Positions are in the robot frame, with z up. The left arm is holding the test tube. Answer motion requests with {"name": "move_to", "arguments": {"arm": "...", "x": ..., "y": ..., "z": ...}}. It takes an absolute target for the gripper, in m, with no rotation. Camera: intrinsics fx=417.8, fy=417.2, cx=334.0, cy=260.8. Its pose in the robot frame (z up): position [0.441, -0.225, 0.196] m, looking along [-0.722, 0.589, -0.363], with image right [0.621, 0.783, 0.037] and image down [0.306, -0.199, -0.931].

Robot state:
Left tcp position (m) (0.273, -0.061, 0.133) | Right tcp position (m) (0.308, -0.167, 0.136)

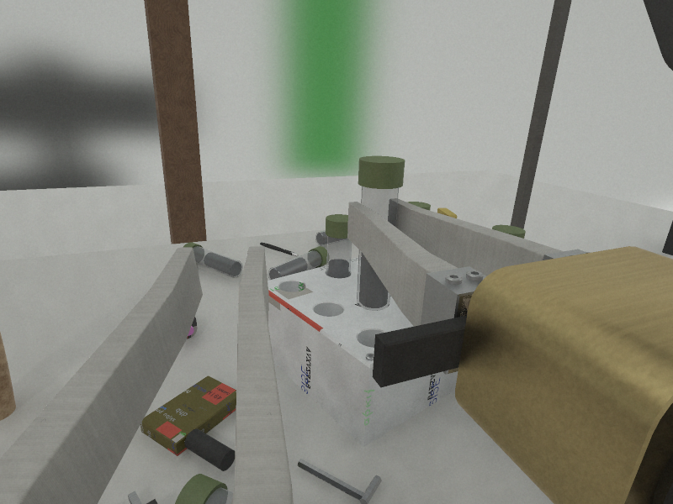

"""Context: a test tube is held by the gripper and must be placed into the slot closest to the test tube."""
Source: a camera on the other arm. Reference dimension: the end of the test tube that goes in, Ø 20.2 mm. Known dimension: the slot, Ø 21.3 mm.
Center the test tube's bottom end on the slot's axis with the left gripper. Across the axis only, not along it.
{"name": "move_to", "arguments": {"arm": "left", "x": 0.277, "y": -0.061, "z": 0.133}}
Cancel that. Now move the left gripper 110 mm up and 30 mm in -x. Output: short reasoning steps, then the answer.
Now at (0.273, -0.061, 0.133)
Move by (-0.030, 0.000, 0.110)
x: 0.273 - 0.030 = 0.243
y: -0.061 + 0.000 = -0.061
z: 0.133 + 0.110 = 0.243
=> {"name": "move_to", "arguments": {"arm": "left", "x": 0.243, "y": -0.061, "z": 0.243}}
